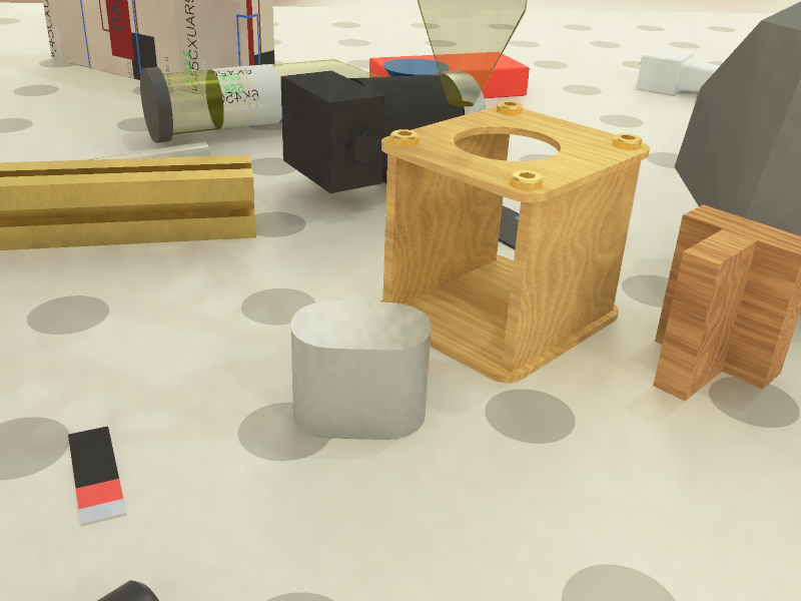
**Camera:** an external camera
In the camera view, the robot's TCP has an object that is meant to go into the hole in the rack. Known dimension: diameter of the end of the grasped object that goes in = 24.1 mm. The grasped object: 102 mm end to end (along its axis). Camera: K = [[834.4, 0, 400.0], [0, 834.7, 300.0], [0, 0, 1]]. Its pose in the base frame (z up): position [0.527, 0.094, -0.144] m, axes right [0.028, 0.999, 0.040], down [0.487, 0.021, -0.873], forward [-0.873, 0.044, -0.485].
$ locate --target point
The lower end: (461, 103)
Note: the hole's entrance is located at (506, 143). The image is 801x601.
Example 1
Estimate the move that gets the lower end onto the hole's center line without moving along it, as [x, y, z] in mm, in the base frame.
[-3.5, 12.2, 0.0]
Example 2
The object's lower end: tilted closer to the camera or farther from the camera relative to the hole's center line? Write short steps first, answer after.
If it were straight, the object would be seen about 74° from end-on
It's seen about 77° from end-on
Its top leans 77 - 74 = 3° farther from the camera, so its lower end points closer to the camera
Answer: Closer
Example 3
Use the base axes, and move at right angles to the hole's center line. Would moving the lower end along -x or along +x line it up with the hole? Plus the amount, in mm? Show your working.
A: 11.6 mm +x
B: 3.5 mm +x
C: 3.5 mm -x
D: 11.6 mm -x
Move right ≈ 11.6 mm, along [0.14, 0.99, 0.00]
Move farther from the camera ≈ 5.2 mm, along [-0.99, 0.14, 0.00]
x: 11.6 × 0.14 + 5.2 × -0.99 = -3.5 mm
Answer: C
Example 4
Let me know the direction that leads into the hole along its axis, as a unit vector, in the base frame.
[0.00, 0.00, -1.00]
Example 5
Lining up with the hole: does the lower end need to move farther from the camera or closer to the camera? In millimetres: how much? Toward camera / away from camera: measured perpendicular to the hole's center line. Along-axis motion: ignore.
5.2 mm farther
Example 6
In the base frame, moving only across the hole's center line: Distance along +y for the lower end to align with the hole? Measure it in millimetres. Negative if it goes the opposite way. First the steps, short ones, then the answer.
Move right ≈ 11.6 mm, along [0.14, 0.99, 0.00]
Move farther from the camera ≈ 5.2 mm, along [-0.99, 0.14, 0.00]
y: 11.6 × 0.99 + 5.2 × 0.14 = 12.2 mm
Answer: 12.2
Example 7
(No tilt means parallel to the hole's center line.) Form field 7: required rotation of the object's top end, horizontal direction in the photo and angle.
Left, 2°
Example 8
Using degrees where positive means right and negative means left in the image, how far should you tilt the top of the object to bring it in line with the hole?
-2°
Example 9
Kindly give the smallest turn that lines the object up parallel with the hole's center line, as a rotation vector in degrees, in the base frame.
[2, 2, 0]
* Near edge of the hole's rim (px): (506, 160)
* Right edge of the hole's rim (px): (560, 147)
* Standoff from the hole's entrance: 10.3 mm
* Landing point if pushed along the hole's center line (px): (457, 146)
